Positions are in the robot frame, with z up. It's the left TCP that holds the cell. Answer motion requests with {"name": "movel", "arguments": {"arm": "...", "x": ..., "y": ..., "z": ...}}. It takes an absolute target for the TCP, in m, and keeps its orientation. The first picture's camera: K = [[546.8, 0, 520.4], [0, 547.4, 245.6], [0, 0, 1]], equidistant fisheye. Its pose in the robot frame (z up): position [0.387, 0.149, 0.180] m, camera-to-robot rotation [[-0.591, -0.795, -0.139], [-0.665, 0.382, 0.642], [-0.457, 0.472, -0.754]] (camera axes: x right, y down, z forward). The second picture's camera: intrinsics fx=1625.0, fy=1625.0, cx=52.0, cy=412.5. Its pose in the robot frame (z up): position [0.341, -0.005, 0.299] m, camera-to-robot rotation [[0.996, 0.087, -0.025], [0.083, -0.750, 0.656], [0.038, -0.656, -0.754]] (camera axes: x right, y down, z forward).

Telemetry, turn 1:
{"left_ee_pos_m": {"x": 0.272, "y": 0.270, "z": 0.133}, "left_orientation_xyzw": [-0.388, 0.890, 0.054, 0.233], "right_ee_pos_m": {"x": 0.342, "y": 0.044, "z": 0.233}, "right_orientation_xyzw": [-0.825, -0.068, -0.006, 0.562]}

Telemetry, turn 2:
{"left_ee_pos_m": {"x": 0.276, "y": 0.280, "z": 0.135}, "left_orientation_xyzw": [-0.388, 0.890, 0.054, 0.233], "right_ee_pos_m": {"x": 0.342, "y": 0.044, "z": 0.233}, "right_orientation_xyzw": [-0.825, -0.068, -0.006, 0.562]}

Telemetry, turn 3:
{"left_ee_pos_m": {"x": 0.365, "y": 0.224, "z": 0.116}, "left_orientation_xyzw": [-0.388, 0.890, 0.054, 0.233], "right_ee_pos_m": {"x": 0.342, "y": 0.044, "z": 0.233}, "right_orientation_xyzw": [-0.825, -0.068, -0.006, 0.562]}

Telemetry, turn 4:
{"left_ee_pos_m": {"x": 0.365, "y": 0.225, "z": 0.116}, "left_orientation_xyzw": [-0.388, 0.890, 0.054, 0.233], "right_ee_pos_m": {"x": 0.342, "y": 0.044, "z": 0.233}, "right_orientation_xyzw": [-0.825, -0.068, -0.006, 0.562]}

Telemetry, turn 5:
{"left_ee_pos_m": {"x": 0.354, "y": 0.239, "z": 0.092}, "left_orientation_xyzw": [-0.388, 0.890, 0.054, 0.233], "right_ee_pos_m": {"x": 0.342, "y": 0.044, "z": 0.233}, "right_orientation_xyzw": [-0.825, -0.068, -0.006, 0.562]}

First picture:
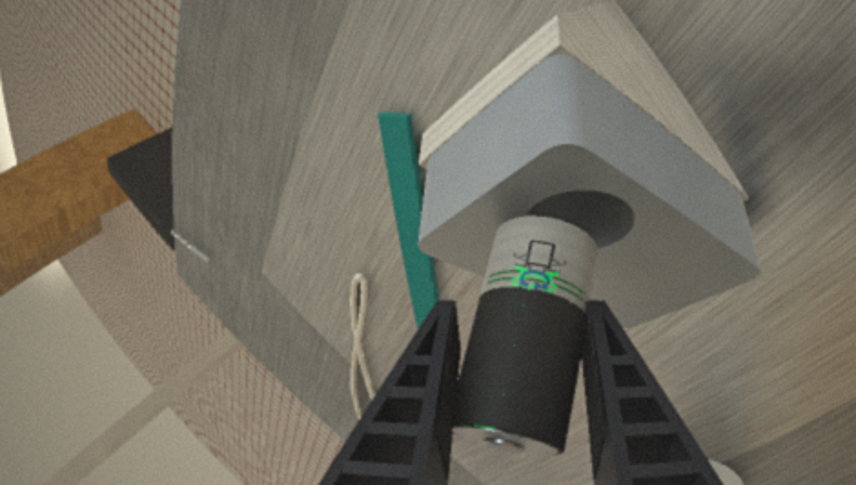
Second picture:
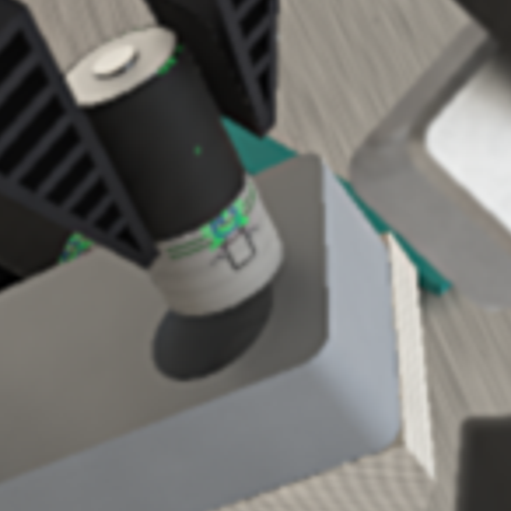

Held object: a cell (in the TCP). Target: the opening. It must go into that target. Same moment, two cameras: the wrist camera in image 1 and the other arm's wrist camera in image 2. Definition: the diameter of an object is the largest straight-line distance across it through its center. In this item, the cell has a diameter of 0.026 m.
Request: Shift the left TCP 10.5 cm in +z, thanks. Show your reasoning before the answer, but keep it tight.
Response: Now at {"x": 0.354, "y": 0.239, "z": 0.092}
Move by {"x": 0.000, "y": 0.000, "z": 0.105}
x: 0.354 + 0.000 = 0.354
y: 0.239 + 0.000 = 0.239
z: 0.092 + 0.105 = 0.197
=> {"name": "movel", "arguments": {"arm": "left", "x": 0.354, "y": 0.239, "z": 0.197}}
